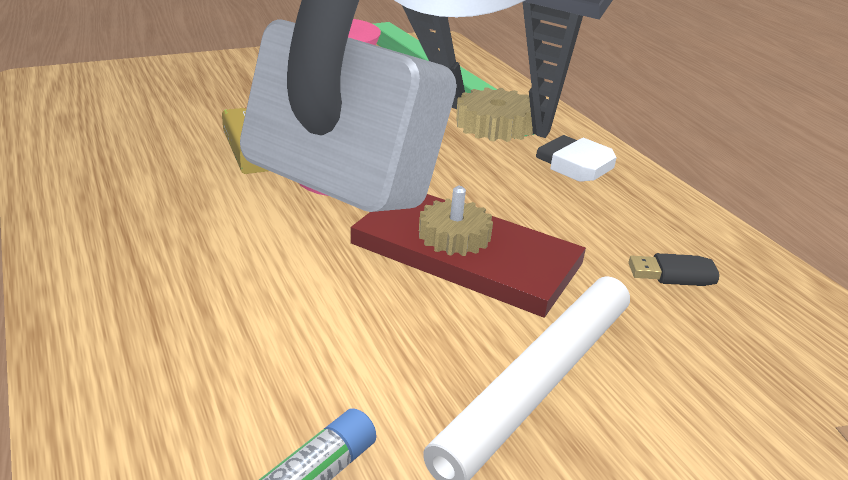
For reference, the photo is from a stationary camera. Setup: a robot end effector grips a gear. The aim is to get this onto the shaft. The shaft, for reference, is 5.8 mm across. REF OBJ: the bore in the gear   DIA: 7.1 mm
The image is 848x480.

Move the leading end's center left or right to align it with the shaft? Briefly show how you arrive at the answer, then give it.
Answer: Leading end at [495, 124], shaft at [459, 187]
Gap along the axis ≈ 32.4 mm
Pushed straight on, it lands at [487, 191]
Its miss has a component of 27.6 px right
Scale that way ≈ 2.24 px/mm
Offset = 27.6 / 2.24 = 12.3 mm
Final answer: left
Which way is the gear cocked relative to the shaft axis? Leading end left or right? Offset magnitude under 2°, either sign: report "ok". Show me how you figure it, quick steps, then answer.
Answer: Leading end at [495, 124]
10 mm back along its center line: [498, 102]
If it were straight, that would be at [498, 102]
The difference has a component of 0.6 px left
At about 2.41 px/mm, that's 0.6 / 2.41 = 0.2 mm
Its upper end leans asin(0.2 / 10) = 1° that way, so its leading end points right
Final answer: ok
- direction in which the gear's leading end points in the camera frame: [-0.04, 0.84, 0.53]
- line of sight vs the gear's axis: 67°
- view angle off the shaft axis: 61°
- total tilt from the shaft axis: 1°
